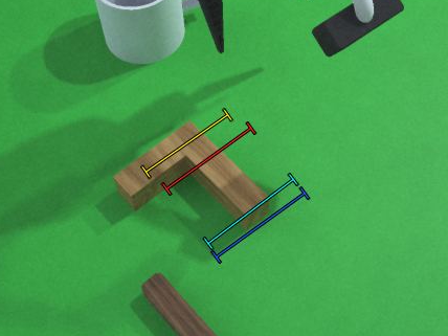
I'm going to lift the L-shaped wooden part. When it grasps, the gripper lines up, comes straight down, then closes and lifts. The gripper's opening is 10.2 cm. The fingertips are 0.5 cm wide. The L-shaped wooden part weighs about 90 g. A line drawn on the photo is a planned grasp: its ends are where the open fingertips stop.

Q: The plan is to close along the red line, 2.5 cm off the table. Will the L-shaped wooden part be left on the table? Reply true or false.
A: false
